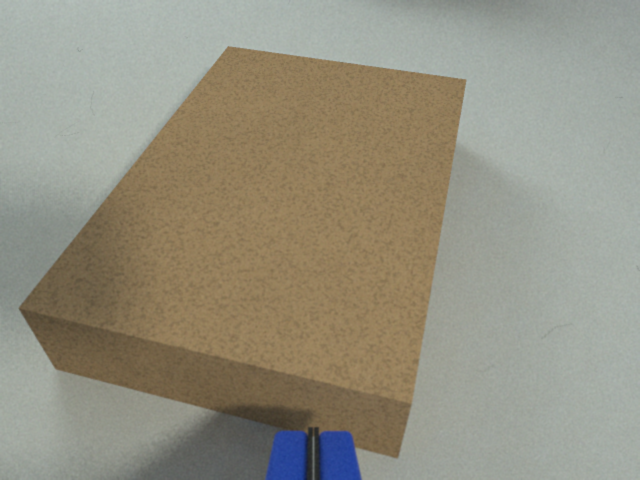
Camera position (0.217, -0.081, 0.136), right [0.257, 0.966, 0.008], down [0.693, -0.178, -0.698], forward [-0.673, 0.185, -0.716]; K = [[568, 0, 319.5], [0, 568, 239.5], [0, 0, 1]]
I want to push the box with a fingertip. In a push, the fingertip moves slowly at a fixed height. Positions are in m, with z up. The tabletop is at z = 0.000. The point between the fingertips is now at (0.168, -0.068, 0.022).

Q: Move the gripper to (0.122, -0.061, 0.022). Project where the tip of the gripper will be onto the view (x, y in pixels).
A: (297, 275)

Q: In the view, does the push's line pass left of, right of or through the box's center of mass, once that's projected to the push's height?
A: Through it

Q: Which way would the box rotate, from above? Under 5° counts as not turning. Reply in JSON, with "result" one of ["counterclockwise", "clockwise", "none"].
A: {"result": "none"}
